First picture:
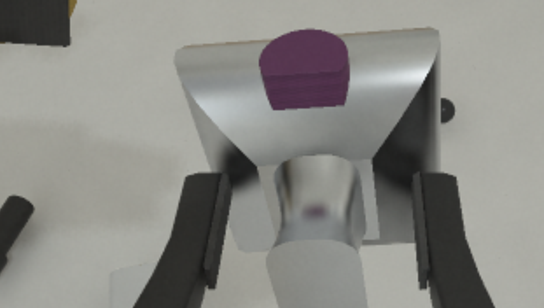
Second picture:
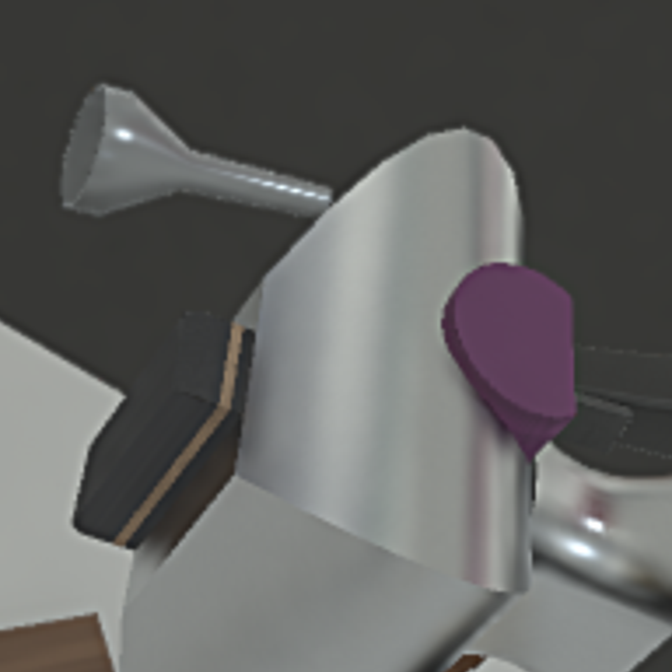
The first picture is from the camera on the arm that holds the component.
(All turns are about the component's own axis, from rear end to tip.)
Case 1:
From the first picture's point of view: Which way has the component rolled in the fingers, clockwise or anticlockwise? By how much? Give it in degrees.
5 deg anticlockwise
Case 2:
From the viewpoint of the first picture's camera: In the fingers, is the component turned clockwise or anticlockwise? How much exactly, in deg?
5 deg anticlockwise
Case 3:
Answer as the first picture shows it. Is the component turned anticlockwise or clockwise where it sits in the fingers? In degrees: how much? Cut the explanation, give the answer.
5 deg anticlockwise
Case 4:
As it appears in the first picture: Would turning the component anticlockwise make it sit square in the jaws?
No
